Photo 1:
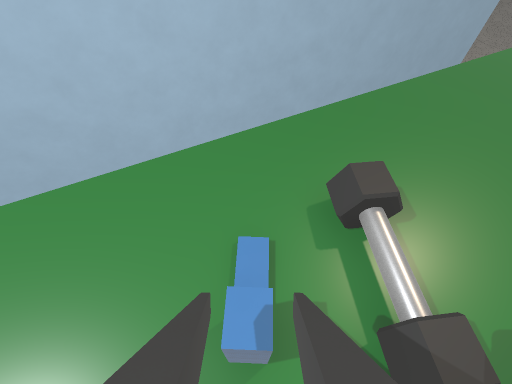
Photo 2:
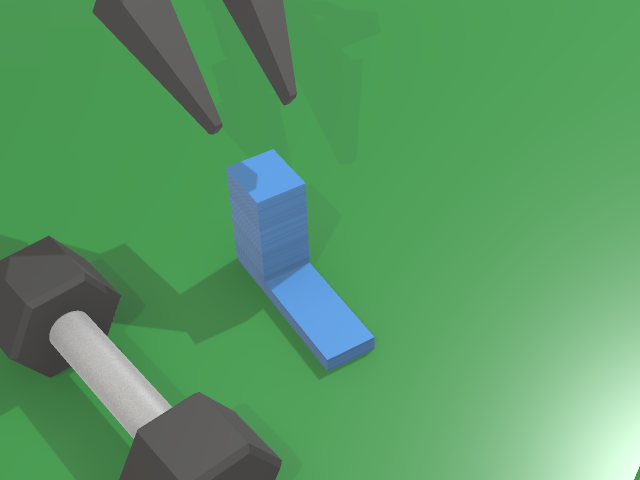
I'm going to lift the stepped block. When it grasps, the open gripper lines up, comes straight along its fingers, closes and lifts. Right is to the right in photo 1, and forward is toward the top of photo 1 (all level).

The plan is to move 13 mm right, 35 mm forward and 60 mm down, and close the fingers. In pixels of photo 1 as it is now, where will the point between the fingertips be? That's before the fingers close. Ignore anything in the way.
(269, 277)

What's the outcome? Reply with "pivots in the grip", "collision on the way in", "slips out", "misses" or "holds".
collision on the way in

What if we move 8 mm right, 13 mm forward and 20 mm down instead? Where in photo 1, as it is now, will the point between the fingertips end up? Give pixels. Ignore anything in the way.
(264, 290)

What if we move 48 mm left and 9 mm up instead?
(153, 297)

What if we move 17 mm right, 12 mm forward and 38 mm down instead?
(278, 300)
